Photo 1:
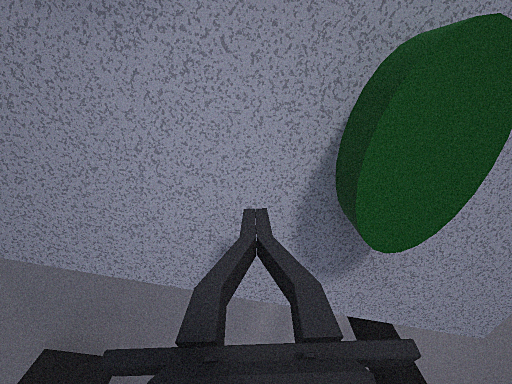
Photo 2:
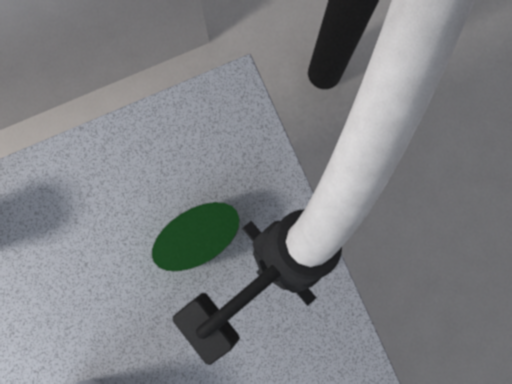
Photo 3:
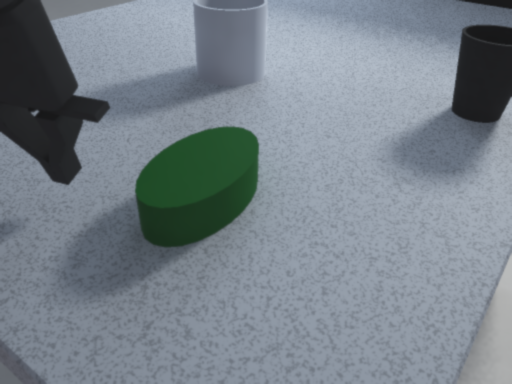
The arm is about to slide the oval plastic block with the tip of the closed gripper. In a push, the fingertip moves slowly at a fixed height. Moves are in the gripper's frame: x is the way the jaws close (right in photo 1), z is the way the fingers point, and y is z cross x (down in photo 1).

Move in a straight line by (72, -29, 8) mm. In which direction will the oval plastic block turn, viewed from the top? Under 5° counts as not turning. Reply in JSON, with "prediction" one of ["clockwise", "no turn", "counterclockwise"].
{"prediction": "no turn"}
